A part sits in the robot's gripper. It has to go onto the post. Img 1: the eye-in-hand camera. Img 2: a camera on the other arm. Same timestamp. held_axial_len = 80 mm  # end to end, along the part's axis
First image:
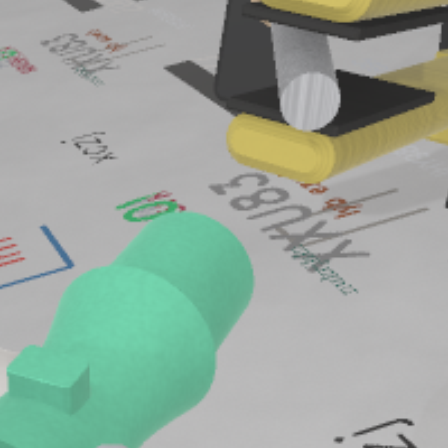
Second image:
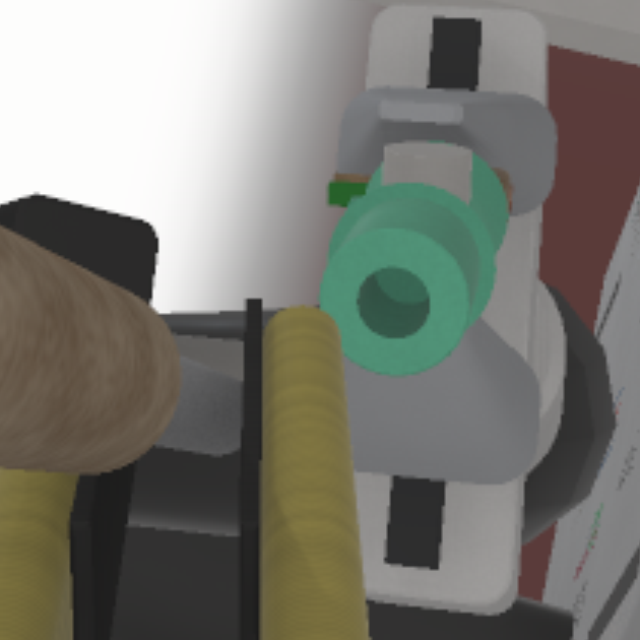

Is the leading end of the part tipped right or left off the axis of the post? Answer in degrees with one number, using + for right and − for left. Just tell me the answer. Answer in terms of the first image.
21
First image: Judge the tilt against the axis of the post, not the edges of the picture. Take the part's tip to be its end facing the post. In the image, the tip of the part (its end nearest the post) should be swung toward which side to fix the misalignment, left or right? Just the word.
left
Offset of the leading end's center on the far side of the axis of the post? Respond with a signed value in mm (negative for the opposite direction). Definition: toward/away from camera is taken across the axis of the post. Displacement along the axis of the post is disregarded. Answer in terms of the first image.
12.2
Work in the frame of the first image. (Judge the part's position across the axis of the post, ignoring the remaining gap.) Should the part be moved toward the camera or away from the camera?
toward the camera
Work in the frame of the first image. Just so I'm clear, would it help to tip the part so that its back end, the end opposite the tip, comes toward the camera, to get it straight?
No
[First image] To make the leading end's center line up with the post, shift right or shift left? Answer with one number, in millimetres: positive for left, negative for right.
-17.3
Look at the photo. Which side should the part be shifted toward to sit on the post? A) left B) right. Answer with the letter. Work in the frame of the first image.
B
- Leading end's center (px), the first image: (192, 271)
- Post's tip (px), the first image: (310, 102)
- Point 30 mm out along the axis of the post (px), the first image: (328, 205)
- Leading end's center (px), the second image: (393, 303)
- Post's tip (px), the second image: (218, 414)
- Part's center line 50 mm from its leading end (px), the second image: (432, 217)
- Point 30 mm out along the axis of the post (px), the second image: (268, 428)
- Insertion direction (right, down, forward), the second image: [-0.17, -0.25, -0.95]
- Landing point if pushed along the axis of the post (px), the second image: (374, 278)
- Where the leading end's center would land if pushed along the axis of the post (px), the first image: (194, 198)
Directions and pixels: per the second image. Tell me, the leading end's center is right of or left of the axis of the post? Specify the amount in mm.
Right, 16.2 mm
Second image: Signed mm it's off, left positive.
-16.2 mm
